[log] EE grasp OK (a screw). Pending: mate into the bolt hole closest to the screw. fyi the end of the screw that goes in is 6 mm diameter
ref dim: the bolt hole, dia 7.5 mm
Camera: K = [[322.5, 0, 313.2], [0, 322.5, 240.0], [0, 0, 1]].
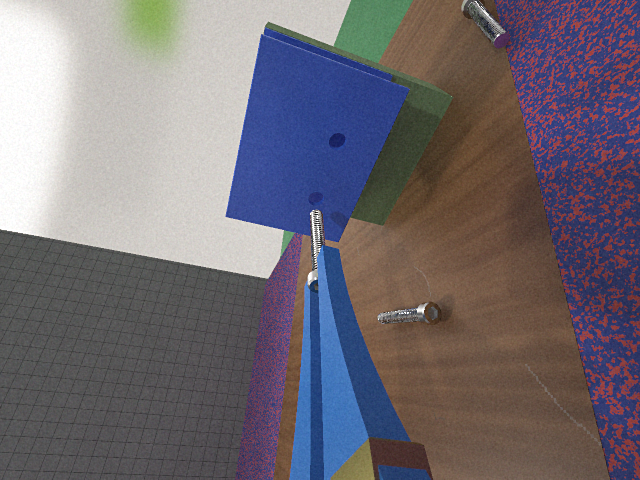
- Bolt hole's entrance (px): (316, 198)
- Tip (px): (316, 214)
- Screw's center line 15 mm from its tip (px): (317, 236)
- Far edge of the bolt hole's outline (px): (316, 205)
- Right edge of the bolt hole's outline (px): (323, 197)
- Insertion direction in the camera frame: [-0.07, -0.61, 0.79]
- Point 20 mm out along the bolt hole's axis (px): (319, 222)
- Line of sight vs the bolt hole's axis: 30°
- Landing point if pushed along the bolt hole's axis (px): (314, 201)

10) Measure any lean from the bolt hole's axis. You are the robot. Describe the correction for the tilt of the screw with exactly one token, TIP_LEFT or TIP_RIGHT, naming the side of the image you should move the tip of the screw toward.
TIP_LEFT

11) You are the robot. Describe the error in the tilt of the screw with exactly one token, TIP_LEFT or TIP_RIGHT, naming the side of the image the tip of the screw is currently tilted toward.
TIP_RIGHT

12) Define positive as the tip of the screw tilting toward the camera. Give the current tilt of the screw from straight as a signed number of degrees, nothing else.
5

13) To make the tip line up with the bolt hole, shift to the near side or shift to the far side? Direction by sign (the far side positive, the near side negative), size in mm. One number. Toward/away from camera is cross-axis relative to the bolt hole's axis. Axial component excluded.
-1.5

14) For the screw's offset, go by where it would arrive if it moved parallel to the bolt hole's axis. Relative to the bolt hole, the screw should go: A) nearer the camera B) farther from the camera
A
